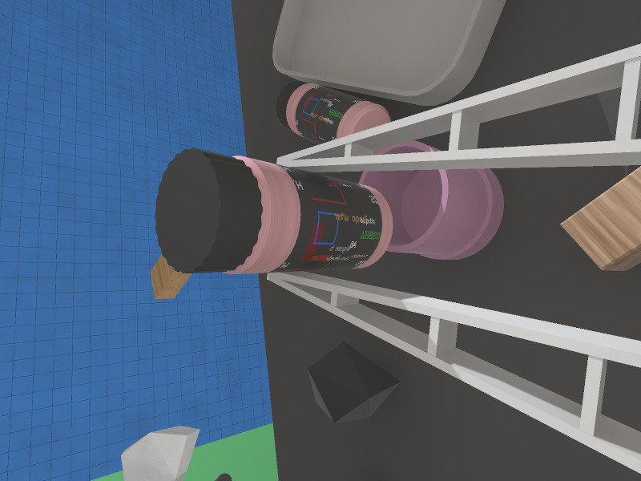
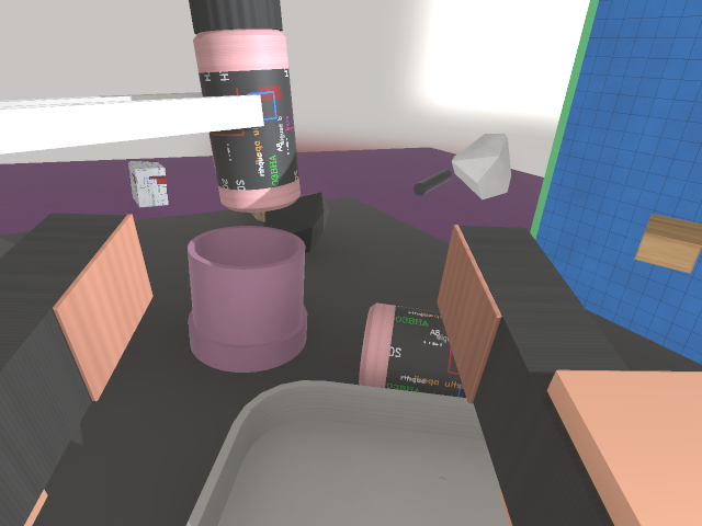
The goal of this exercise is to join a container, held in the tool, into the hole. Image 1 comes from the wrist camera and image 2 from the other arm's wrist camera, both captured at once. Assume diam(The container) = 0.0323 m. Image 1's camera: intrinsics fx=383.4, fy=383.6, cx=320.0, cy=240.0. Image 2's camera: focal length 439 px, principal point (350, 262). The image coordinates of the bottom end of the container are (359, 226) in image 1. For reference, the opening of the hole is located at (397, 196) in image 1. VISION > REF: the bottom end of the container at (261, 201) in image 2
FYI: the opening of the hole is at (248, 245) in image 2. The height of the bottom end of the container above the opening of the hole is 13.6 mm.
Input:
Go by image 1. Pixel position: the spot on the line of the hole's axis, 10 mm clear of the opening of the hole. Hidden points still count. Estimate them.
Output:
(381, 192)
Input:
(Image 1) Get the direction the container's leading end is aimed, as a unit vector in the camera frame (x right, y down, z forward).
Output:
[0.66, 0.03, 0.75]
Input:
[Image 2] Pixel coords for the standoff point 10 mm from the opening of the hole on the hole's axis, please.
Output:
(247, 221)
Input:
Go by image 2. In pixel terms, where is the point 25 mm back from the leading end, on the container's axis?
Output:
(253, 139)
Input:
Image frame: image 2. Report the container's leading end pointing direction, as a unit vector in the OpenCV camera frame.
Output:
[0.04, 0.91, 0.41]
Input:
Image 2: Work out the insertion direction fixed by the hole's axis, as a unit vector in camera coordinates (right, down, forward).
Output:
[-0.08, 0.91, 0.41]
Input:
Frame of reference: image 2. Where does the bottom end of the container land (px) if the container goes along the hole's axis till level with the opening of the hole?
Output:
(262, 232)
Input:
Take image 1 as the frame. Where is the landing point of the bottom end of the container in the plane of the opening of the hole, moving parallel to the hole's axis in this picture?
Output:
(381, 229)
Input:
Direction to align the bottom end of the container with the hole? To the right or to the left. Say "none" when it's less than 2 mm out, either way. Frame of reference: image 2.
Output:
left
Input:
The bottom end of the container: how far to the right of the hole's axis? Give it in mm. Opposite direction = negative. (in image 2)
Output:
6
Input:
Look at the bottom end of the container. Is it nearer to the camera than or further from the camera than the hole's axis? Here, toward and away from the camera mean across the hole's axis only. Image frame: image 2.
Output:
further
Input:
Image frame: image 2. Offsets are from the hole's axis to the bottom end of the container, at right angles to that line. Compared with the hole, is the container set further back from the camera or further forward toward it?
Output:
Further back
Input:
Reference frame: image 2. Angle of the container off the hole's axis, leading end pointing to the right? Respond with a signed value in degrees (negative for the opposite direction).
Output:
7
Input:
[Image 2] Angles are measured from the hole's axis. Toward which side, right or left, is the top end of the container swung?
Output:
left
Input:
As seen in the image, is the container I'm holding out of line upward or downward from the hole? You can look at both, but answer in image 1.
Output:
downward
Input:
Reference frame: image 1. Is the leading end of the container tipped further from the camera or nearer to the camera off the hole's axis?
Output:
further
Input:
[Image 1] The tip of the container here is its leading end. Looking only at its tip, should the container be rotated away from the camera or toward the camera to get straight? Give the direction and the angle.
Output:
Toward the camera, 7°
